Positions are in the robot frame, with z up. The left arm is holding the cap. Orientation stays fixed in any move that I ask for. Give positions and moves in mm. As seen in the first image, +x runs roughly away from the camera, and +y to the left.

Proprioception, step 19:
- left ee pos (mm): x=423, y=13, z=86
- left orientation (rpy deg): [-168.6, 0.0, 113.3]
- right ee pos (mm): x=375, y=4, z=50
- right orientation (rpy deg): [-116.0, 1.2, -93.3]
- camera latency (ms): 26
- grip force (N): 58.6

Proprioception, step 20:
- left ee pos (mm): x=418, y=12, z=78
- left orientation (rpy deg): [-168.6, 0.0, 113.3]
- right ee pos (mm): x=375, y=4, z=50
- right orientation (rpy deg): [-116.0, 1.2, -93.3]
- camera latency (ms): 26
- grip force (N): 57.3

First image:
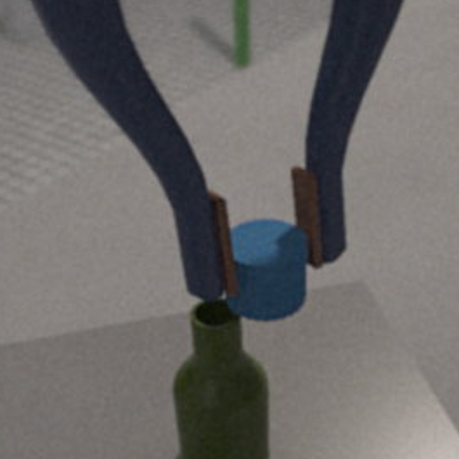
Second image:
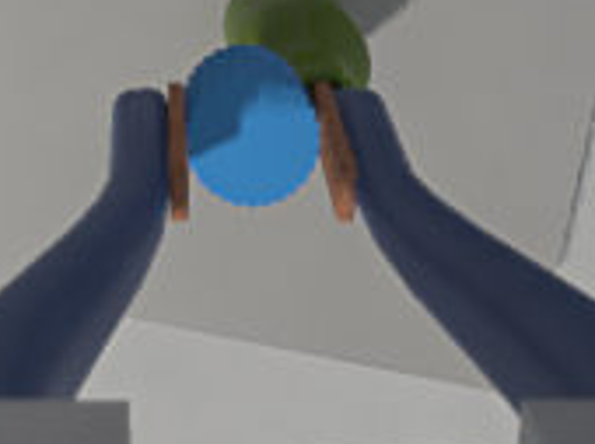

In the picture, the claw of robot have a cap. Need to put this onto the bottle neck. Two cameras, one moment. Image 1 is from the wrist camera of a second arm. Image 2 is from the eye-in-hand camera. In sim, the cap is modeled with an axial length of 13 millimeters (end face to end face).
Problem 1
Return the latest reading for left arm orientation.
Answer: [-168.6, 0.0, 113.3]
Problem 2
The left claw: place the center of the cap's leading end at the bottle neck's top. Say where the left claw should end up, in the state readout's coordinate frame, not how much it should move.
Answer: x=415, y=22, z=77
